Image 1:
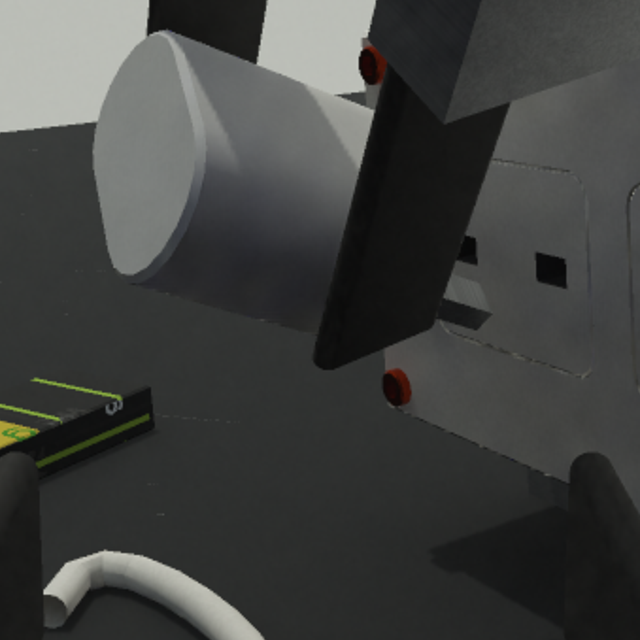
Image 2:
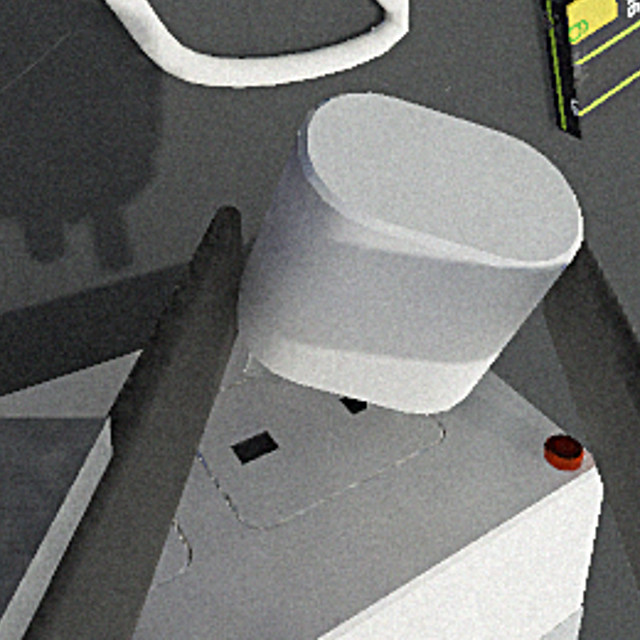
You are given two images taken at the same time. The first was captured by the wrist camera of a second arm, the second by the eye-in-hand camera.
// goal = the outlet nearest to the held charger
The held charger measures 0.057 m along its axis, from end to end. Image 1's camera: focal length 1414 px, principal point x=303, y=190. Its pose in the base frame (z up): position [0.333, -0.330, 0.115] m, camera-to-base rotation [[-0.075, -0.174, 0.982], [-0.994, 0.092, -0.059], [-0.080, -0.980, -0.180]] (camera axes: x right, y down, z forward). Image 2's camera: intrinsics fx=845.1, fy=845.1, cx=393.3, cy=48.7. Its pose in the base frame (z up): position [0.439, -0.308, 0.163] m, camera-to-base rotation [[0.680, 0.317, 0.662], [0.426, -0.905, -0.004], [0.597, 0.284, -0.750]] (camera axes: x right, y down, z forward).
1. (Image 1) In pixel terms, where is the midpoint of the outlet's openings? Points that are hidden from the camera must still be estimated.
x=505, y=259
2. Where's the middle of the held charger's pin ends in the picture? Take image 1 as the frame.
x=458, y=256
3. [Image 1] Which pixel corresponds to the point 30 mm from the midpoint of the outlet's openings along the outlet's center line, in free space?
x=346, y=296
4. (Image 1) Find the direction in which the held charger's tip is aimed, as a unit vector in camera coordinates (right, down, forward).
[0.81, 0.28, 0.51]
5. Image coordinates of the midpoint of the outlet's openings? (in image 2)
x=310, y=422
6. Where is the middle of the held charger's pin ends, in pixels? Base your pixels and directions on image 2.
x=324, y=387
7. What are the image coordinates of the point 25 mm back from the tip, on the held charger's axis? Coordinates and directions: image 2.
x=370, y=306
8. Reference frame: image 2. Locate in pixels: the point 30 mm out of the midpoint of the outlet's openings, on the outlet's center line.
x=319, y=274
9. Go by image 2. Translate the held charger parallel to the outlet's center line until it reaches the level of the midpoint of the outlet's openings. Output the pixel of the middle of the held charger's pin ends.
x=321, y=425
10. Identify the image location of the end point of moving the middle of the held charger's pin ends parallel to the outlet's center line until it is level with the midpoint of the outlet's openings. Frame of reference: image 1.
x=499, y=247
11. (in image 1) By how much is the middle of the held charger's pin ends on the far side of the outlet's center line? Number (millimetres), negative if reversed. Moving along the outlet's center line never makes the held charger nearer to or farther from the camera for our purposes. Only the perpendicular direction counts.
0.7
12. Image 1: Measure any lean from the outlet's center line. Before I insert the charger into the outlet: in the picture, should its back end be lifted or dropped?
Dropped
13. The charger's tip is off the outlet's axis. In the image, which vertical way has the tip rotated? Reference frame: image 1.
Down
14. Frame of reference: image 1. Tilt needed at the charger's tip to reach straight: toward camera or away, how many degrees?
Toward, 7°
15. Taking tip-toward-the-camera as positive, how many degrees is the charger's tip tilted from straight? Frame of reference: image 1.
-7 degrees
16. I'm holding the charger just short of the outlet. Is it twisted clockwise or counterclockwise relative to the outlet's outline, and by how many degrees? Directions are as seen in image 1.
Clockwise, 37 degrees.
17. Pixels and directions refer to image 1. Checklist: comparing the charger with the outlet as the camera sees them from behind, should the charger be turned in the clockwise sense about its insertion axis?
No
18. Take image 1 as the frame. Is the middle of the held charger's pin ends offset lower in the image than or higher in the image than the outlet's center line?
higher
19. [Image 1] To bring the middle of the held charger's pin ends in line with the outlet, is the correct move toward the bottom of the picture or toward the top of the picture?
down
